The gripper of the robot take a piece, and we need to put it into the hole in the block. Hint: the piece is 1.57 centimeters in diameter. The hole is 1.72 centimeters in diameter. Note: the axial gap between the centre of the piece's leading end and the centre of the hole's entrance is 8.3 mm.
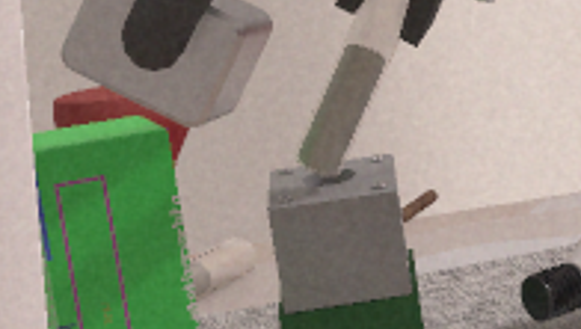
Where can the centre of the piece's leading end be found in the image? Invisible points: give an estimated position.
[316, 165]
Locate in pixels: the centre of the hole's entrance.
[328, 177]
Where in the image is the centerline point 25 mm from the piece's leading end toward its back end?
[345, 99]
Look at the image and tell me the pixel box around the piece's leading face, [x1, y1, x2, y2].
[295, 153, 337, 177]
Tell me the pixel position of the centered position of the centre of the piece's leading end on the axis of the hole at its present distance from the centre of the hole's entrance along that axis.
[325, 153]
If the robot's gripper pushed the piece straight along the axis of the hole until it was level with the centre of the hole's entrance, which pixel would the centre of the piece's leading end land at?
[320, 189]
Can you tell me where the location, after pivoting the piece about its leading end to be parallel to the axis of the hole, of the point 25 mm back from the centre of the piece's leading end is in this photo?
[304, 91]
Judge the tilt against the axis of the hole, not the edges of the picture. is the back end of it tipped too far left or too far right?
right
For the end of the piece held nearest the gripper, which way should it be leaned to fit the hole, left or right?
left
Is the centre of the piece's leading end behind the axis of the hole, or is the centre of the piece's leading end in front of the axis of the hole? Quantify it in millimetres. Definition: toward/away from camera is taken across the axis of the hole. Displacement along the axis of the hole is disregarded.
Hard to tell from this view: probably between 18.0 mm in front and 4.0 mm in front. I'd look again from closer, or from another side.
